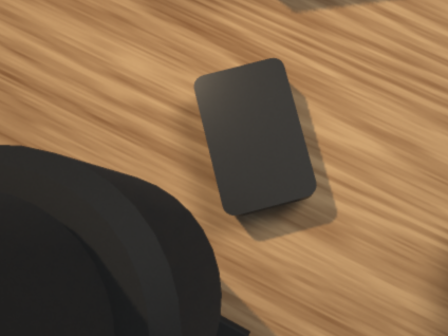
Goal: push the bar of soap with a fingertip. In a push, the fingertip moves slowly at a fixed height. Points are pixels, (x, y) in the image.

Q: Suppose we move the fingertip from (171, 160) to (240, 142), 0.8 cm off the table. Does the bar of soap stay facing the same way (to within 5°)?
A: Yes
